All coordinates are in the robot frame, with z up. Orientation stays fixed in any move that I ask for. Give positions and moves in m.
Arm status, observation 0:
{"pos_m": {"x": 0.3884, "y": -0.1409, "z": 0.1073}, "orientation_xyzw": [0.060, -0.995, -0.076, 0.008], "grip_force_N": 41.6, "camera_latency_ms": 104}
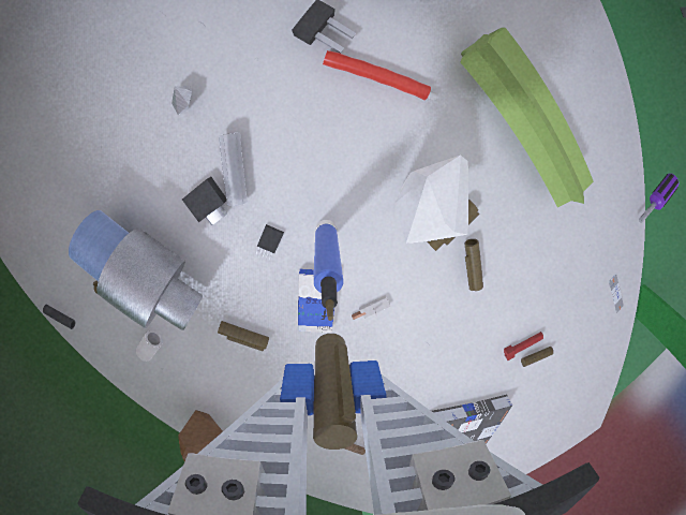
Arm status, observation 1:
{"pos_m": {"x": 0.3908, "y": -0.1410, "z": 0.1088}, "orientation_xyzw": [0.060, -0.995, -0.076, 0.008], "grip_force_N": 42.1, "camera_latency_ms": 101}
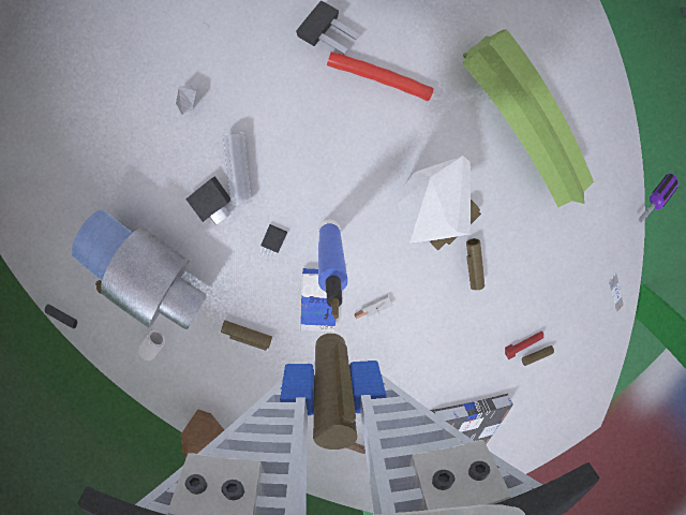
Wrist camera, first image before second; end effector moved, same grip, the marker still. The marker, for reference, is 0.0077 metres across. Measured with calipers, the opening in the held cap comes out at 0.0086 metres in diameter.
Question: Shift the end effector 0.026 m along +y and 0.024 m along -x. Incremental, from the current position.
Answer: {"x": -0.0240, "y": 0.0260, "z": 0.0000}
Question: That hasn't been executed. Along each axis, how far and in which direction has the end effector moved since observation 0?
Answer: {"x": 0.0024, "y": -0.0001, "z": 0.0015}
